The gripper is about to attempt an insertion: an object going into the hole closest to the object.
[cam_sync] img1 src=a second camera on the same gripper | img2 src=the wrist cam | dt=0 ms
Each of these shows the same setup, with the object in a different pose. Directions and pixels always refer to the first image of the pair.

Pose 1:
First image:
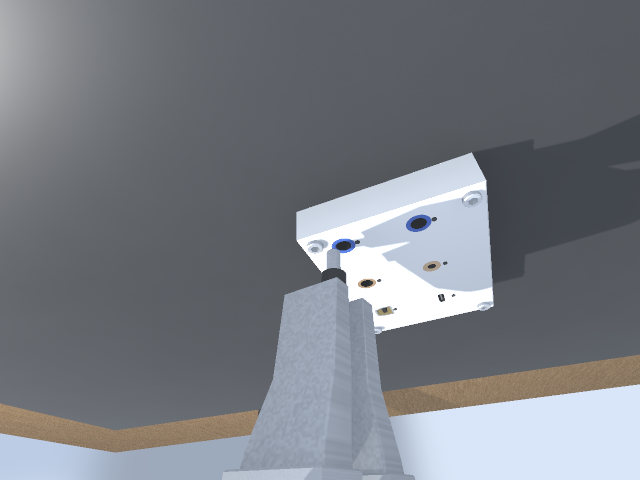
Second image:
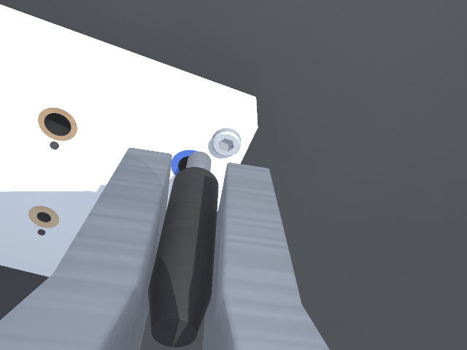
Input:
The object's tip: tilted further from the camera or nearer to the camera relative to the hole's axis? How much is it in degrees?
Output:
2 degrees nearer

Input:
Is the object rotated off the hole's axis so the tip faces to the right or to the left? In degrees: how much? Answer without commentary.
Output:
4 degrees right
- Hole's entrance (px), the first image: [343, 245]

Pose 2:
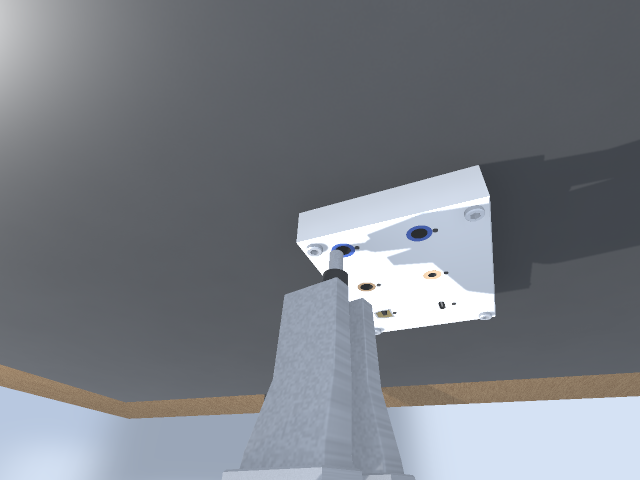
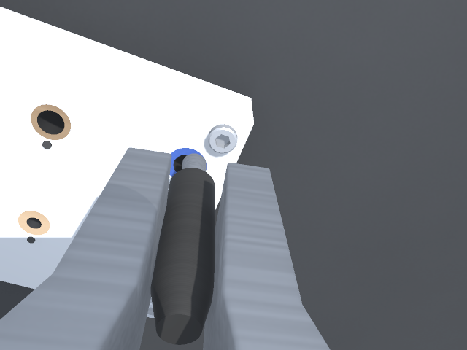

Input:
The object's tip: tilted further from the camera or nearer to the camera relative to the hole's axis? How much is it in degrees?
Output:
0 degrees

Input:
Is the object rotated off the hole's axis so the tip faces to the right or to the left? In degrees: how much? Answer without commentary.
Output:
2 degrees right
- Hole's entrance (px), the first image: [343, 250]

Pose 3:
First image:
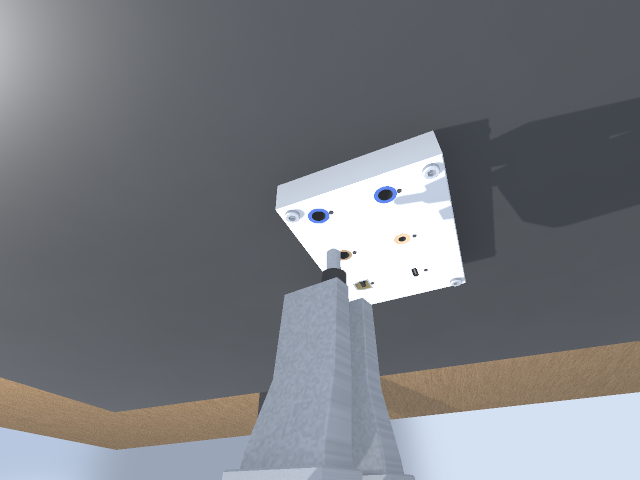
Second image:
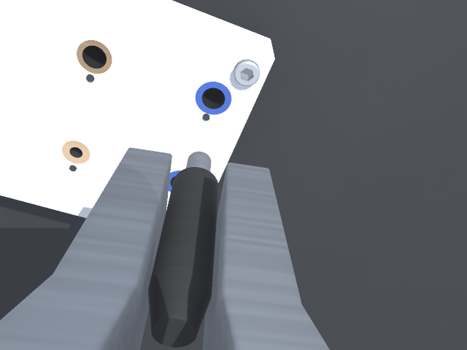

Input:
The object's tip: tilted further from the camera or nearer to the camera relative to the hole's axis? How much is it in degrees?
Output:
3 degrees nearer

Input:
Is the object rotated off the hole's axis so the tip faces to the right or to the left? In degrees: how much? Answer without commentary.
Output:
2 degrees right
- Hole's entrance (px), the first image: [318, 216]

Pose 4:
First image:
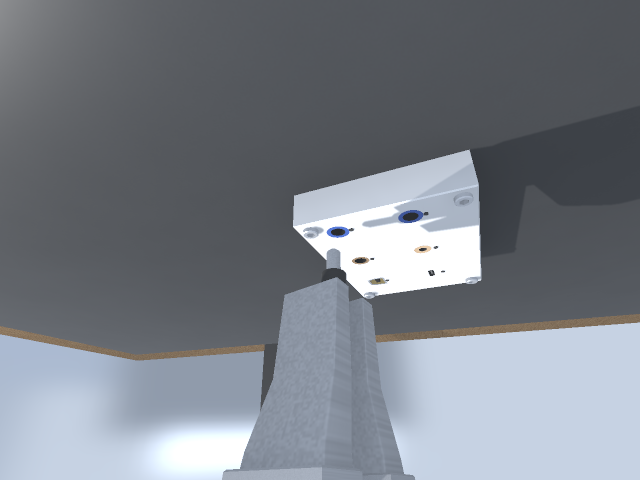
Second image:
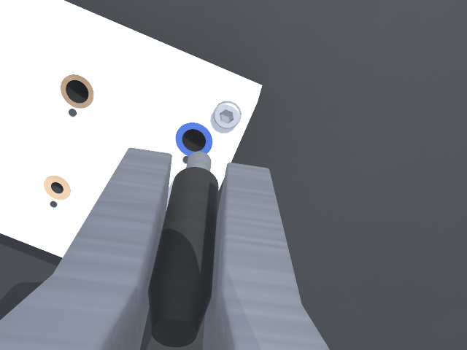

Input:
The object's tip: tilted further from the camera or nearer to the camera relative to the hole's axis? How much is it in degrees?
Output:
9 degrees further

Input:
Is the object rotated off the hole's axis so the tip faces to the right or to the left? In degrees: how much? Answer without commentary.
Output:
1 degree right
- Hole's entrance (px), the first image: [338, 232]

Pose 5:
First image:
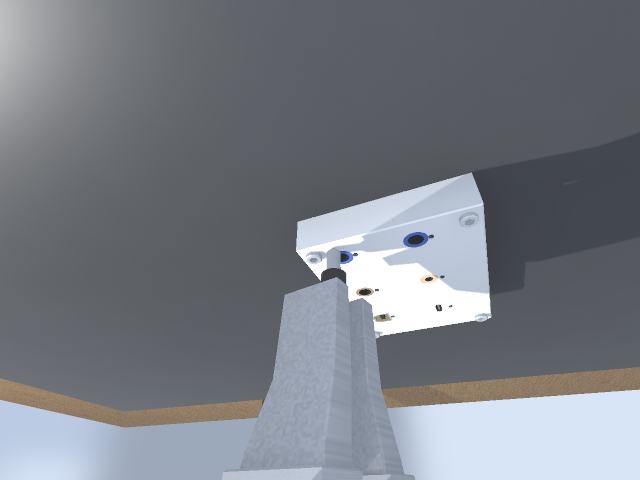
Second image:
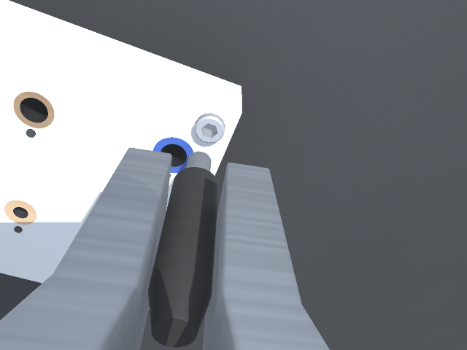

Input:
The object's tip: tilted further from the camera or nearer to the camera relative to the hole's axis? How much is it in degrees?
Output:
1 degree nearer

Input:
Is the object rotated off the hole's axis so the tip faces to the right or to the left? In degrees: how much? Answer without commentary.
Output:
1 degree right
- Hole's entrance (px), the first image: [341, 257]
